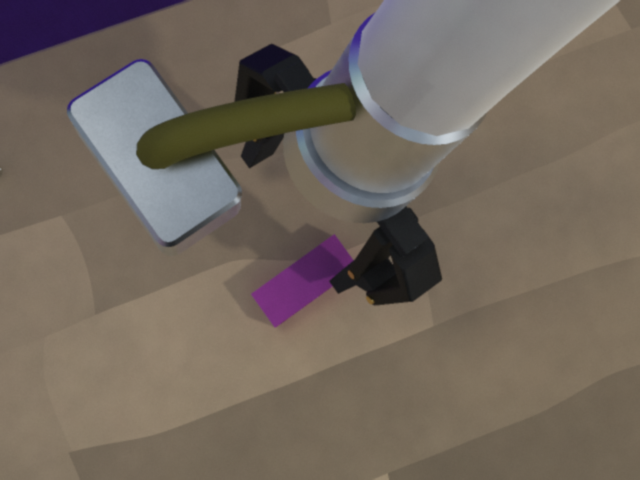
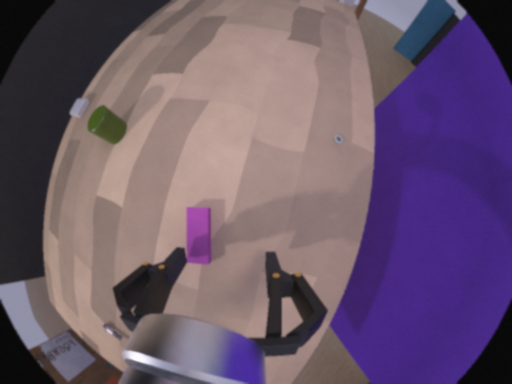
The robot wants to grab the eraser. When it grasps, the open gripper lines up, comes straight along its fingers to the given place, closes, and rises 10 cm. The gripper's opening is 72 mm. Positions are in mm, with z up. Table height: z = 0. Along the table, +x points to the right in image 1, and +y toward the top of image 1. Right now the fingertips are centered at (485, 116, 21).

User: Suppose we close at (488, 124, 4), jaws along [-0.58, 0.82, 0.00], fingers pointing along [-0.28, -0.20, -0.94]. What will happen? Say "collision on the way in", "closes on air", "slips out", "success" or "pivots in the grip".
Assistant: collision on the way in
